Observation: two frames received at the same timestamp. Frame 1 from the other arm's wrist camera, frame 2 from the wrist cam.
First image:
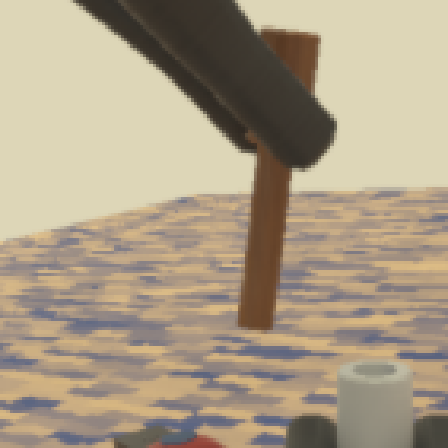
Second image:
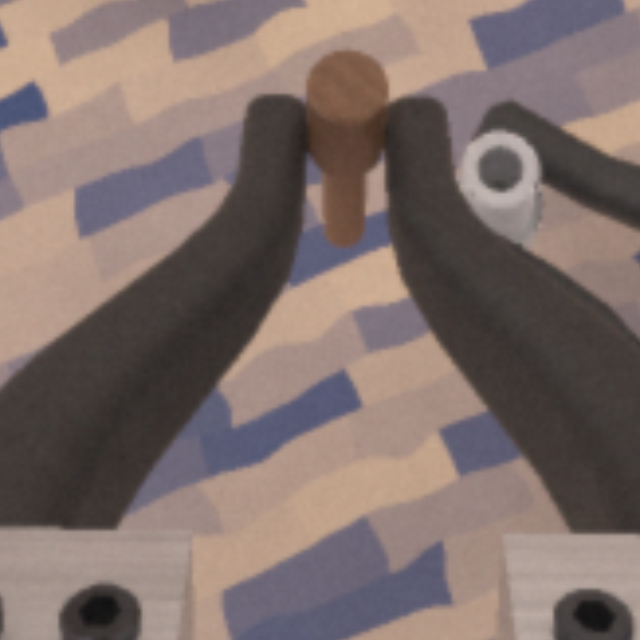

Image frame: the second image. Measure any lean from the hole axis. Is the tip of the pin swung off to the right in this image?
No.
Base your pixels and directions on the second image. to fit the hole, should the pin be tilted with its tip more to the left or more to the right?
right
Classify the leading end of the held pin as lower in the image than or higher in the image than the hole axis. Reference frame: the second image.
lower
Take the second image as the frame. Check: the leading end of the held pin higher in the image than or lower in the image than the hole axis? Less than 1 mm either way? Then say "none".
lower
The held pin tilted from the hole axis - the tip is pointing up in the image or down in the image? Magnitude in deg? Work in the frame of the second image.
down, 7°
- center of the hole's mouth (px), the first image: (374, 369)
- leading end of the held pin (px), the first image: (255, 326)
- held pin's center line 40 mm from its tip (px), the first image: (288, 47)
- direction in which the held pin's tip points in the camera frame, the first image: [-0.13, 0.97, 0.21]
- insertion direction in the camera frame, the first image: [0.01, 0.98, 0.21]
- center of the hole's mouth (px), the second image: (500, 168)
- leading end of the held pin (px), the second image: (343, 228)
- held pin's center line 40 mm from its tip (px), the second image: (347, 94)
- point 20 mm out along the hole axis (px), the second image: (506, 123)
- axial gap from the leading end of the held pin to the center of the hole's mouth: 2.6 mm
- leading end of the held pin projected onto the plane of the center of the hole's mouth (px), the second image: (344, 232)
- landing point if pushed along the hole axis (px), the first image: (255, 343)
